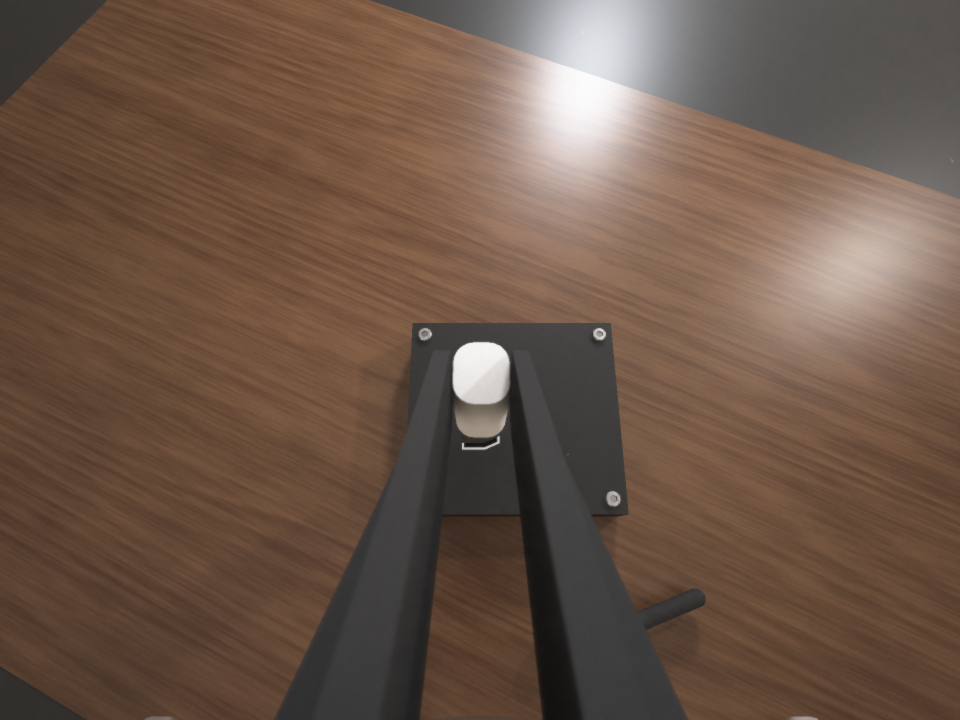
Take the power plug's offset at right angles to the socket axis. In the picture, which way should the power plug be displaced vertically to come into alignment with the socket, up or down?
Up
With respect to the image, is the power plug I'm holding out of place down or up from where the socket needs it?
down
